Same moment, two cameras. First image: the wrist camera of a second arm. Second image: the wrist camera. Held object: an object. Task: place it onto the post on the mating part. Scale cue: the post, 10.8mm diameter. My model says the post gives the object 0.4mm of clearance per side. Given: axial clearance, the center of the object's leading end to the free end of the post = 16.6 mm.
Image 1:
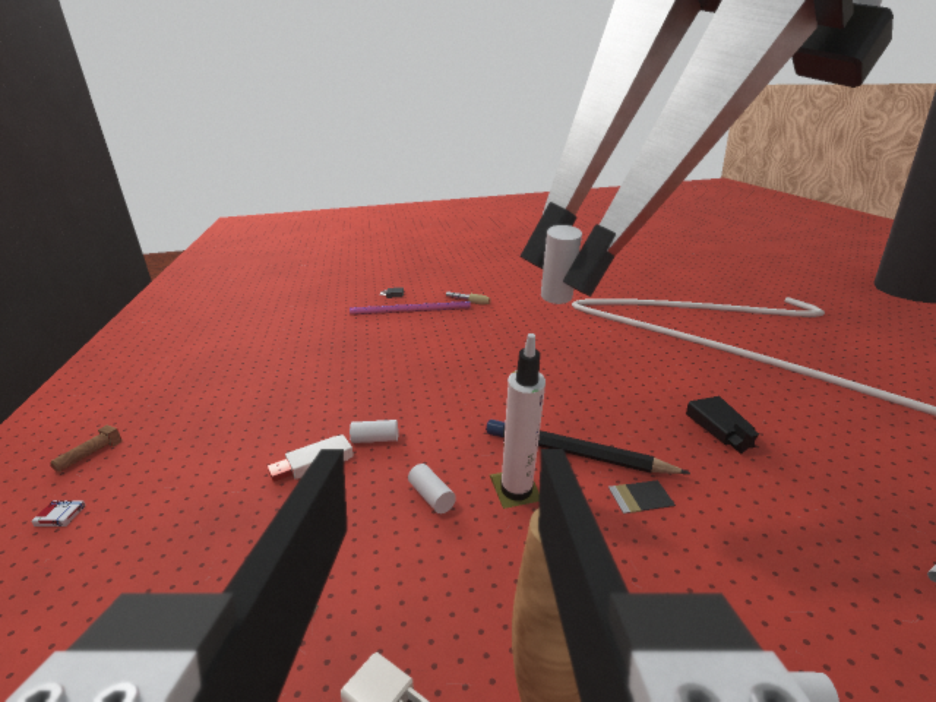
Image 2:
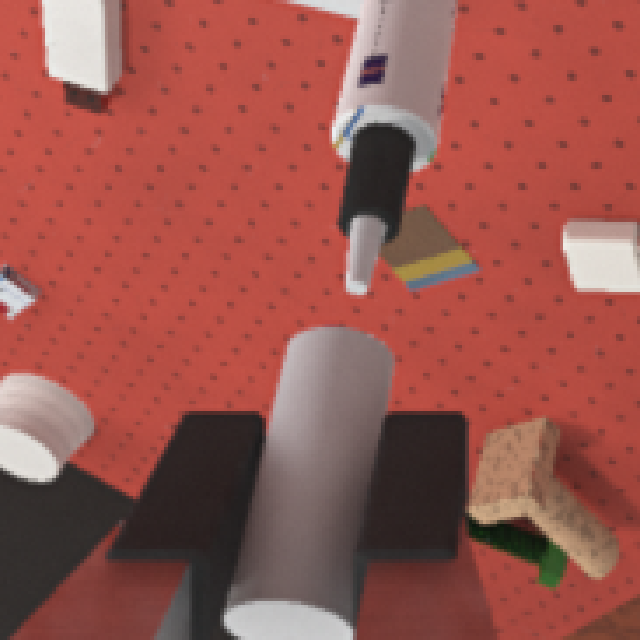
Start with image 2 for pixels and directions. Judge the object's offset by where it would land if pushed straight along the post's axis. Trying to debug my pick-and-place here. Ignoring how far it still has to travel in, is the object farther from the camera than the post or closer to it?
Closer
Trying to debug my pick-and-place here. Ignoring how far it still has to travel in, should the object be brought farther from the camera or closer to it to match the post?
Farther
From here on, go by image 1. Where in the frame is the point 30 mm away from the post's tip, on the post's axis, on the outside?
[537, 275]
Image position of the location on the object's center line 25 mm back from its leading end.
[563, 243]
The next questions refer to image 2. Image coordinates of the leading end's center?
[341, 354]
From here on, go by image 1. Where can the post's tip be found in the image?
[531, 335]
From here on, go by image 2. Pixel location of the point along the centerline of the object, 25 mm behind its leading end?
[298, 577]
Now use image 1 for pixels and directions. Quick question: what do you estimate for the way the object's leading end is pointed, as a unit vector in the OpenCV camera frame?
[0.00, 0.79, 0.62]
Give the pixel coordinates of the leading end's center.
[556, 295]
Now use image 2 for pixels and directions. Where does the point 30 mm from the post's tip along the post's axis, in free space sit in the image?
[314, 510]
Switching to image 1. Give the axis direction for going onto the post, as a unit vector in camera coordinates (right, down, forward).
[0.00, 0.79, 0.62]
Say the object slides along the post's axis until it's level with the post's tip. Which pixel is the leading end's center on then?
[552, 327]
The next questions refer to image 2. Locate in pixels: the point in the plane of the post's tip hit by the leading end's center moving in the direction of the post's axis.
[363, 240]
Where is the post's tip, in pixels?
[356, 288]
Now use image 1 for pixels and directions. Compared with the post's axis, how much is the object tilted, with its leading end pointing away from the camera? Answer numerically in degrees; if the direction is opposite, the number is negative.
0.0
